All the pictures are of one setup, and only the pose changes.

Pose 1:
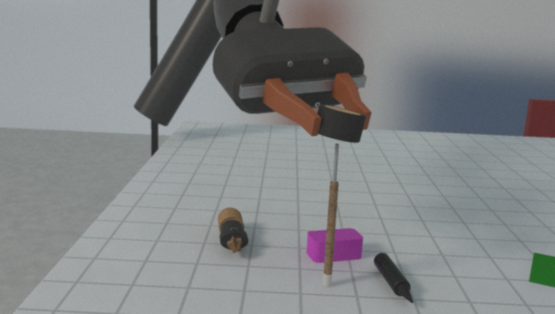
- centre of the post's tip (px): (337, 144)
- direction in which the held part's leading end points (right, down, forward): [-0.23, 0.96, 0.18]

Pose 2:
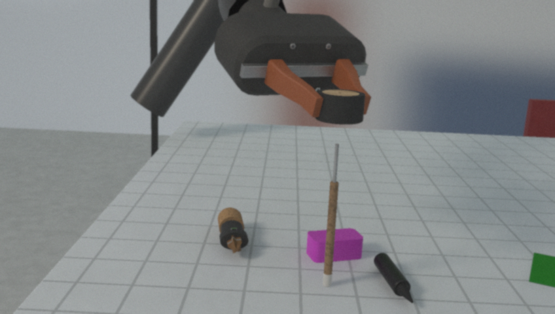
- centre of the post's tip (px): (337, 144)
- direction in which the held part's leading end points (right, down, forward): [-0.04, 0.97, 0.26]

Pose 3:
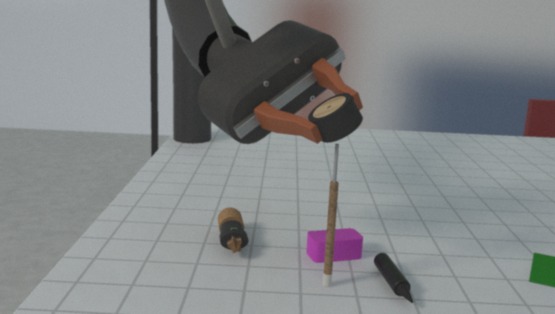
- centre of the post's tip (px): (337, 144)
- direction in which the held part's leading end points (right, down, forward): [0.50, 0.79, 0.36]

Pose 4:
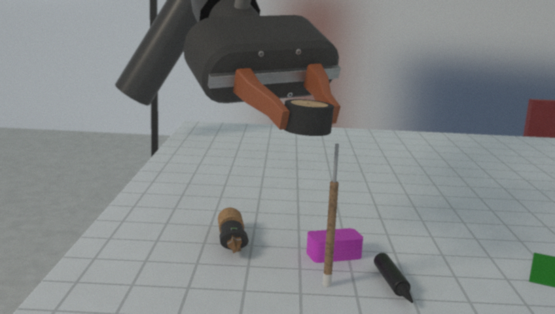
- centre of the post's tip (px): (337, 144)
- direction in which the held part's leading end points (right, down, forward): [-0.09, 0.96, 0.25]
